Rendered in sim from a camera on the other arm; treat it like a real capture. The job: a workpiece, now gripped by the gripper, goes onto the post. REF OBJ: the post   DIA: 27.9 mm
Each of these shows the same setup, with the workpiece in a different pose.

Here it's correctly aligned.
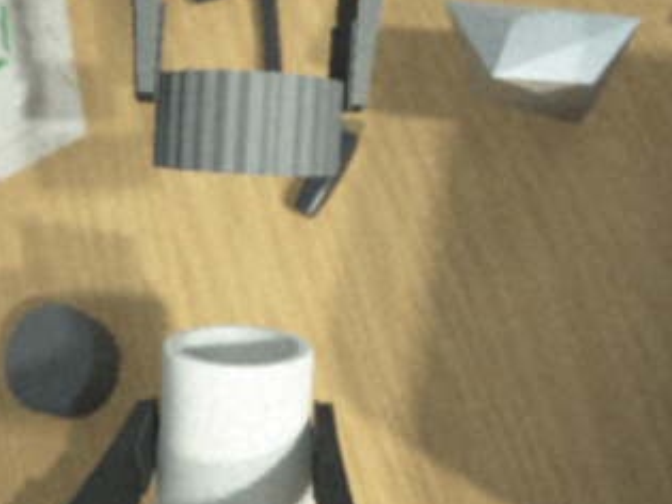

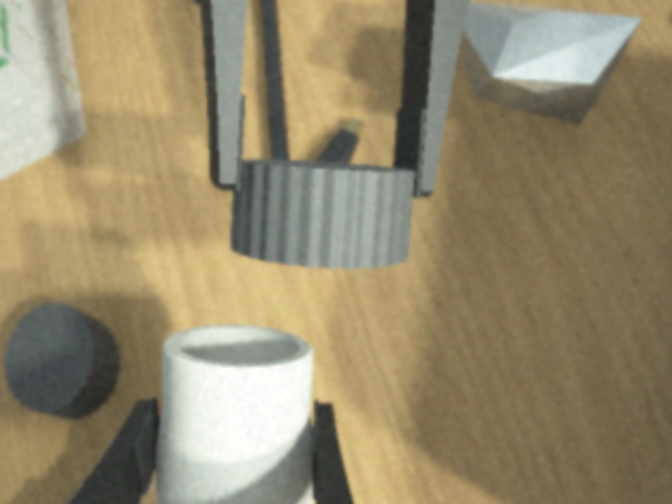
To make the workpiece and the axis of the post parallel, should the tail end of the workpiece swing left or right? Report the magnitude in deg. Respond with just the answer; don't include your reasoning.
0°
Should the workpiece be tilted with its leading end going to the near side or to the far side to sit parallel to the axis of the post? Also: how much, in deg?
0°
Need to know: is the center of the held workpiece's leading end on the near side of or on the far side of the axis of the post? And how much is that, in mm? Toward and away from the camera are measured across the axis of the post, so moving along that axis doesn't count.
far side, 4 mm

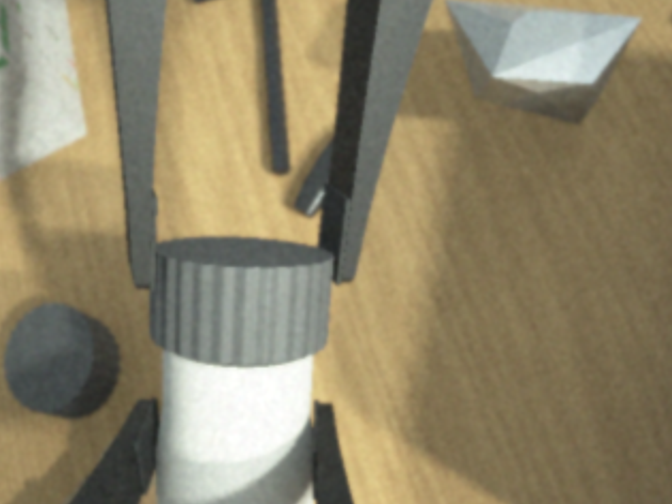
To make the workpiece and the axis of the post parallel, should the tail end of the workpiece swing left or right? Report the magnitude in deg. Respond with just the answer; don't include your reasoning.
0°
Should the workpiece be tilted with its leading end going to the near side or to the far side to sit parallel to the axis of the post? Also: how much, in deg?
0°
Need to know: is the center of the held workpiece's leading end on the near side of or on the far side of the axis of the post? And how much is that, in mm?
0 mm

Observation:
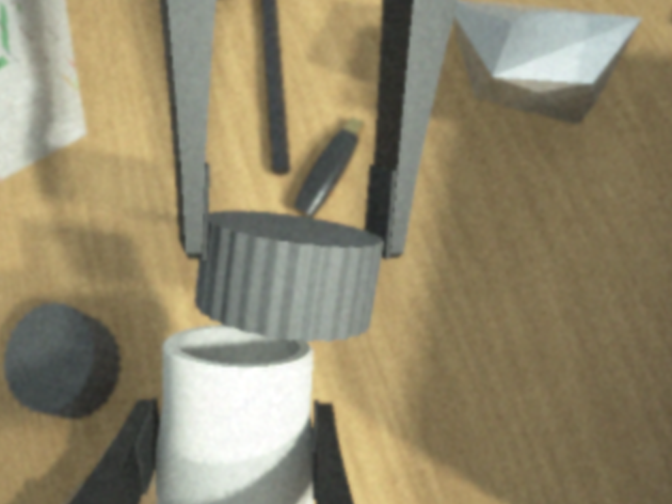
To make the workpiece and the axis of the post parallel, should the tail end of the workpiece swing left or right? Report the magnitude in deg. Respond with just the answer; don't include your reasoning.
left, 5°
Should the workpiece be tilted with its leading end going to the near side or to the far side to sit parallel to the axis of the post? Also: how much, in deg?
near side, 1°
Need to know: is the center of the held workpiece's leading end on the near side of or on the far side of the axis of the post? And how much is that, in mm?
far side, 2 mm

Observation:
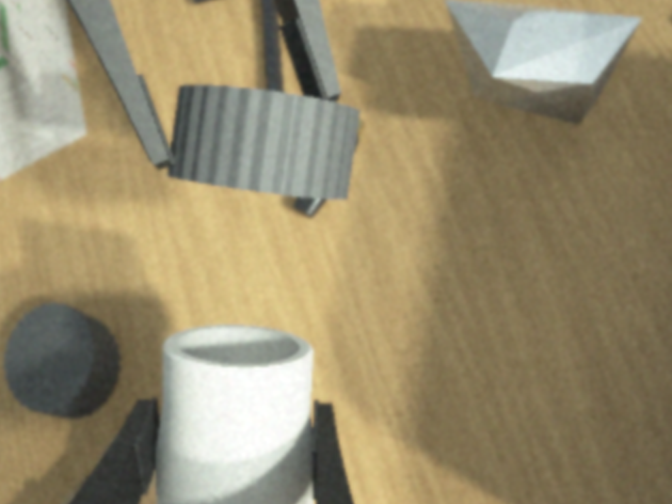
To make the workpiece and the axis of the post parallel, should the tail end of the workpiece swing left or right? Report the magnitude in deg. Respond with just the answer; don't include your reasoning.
left, 5°
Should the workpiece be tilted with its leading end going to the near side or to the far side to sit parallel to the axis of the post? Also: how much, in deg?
far side, 2°
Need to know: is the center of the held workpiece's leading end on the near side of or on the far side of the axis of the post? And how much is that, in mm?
far side, 2 mm

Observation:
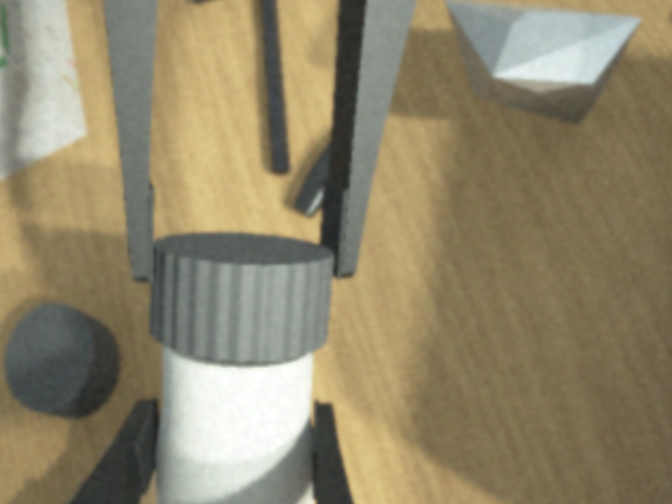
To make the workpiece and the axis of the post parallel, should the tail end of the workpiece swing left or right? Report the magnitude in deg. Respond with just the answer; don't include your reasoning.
left, 1°
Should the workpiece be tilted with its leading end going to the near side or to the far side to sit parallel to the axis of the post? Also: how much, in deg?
near side, 1°
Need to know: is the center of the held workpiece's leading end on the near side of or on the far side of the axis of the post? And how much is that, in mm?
0 mm

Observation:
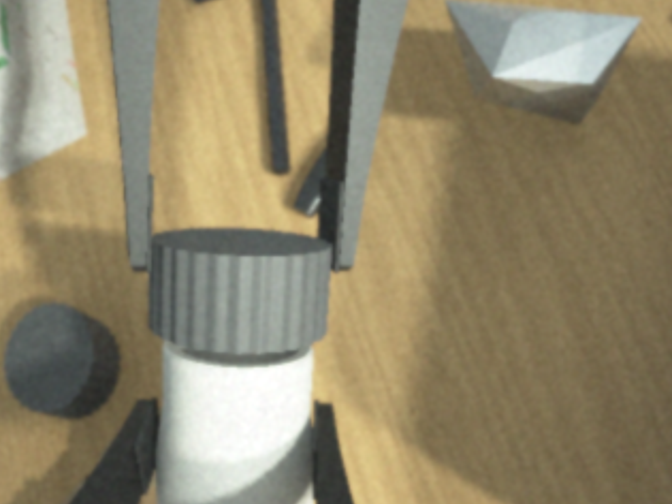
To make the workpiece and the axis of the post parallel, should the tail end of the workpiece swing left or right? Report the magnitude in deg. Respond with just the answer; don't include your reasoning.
0°
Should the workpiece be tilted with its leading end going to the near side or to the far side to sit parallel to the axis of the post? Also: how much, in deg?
0°
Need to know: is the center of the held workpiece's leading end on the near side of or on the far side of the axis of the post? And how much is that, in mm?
0 mm

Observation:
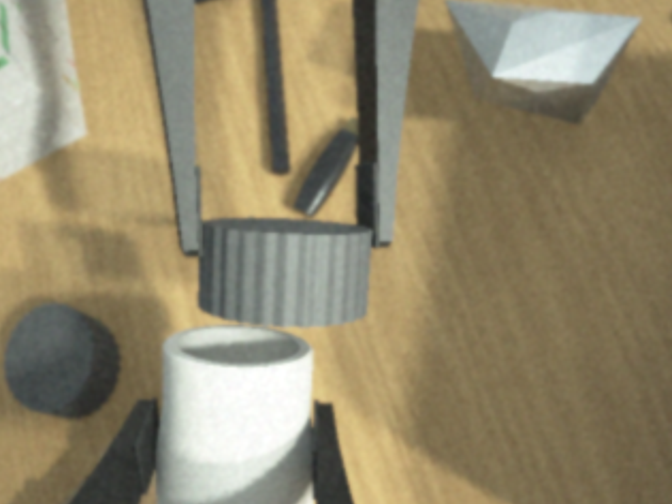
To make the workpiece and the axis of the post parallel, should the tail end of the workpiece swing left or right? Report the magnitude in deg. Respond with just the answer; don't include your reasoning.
0°
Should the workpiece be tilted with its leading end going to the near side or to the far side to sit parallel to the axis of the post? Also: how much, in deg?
far side, 2°
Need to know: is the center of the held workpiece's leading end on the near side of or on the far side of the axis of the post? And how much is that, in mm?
far side, 8 mm
